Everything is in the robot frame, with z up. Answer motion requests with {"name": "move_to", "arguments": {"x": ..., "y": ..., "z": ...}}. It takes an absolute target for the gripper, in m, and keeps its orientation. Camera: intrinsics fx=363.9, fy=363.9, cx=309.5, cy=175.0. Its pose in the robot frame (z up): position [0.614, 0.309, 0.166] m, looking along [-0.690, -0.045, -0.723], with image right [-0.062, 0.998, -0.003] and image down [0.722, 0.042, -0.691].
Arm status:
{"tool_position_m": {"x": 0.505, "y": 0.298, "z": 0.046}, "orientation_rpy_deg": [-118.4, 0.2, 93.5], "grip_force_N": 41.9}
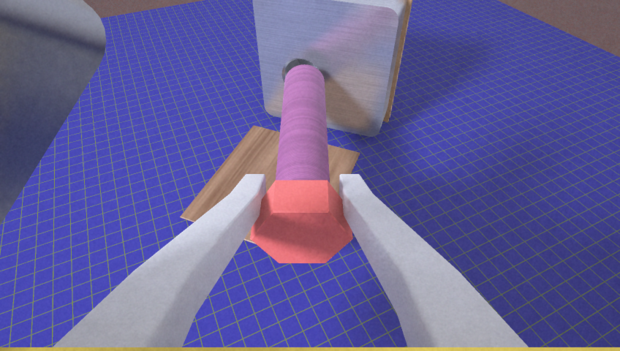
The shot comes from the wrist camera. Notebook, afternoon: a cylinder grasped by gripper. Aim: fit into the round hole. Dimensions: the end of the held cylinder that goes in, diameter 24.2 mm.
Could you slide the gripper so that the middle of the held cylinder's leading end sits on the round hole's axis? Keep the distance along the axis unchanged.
{"name": "move_to", "arguments": {"x": 0.504, "y": 0.293, "z": 0.042}}
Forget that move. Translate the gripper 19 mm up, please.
{"name": "move_to", "arguments": {"x": 0.505, "y": 0.298, "z": 0.065}}
